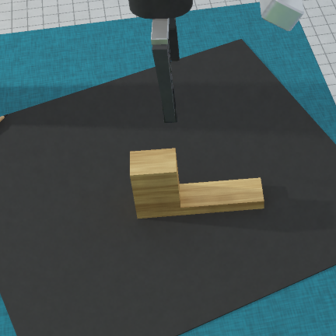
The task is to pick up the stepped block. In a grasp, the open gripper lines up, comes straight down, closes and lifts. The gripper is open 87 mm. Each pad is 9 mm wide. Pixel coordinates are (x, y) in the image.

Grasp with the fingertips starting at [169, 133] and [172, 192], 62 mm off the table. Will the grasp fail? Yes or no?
No
